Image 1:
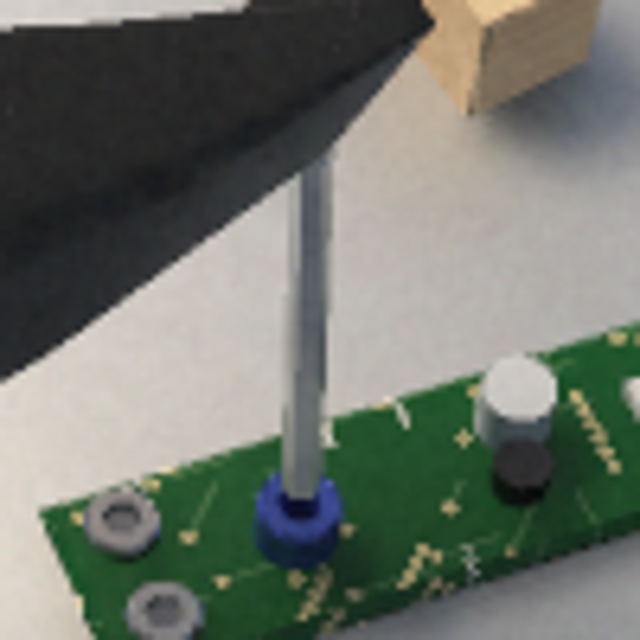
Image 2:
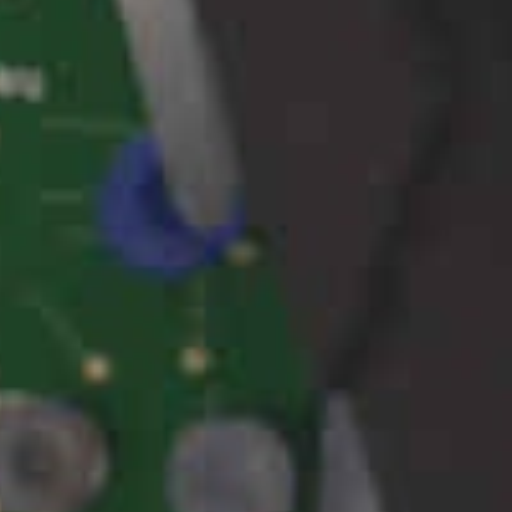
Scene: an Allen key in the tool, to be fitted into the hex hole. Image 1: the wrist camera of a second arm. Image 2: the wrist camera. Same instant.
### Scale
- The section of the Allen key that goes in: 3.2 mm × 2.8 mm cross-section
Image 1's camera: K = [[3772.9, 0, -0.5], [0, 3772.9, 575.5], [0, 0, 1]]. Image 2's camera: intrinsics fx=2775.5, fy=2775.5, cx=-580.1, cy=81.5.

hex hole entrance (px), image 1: (300, 502)
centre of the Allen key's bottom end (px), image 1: (300, 486)
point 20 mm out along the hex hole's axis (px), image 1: (321, 368)
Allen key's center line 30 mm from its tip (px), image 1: (310, 225)
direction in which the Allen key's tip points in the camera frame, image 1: [0.04, 0.63, 0.78]
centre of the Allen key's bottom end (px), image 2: (206, 198)
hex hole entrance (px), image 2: (173, 196)
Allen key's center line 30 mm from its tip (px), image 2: (176, 47)
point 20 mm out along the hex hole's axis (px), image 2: (228, 115)
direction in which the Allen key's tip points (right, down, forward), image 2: [0.30, 0.23, 0.92]
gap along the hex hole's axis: 5 mm
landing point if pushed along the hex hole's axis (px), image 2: (194, 214)
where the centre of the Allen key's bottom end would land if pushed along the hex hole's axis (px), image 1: (296, 516)

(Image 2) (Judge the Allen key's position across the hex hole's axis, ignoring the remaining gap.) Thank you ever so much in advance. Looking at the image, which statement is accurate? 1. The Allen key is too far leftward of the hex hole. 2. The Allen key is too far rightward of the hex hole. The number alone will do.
2

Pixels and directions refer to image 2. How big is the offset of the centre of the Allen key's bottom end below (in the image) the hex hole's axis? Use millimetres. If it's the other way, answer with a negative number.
1

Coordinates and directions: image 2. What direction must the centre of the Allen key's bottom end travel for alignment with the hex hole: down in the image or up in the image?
up

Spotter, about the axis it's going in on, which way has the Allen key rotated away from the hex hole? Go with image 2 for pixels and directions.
Counterclockwise

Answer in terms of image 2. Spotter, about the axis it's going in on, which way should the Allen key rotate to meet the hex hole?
Clockwise

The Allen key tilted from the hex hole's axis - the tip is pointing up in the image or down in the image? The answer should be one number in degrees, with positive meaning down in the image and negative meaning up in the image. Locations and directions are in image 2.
1
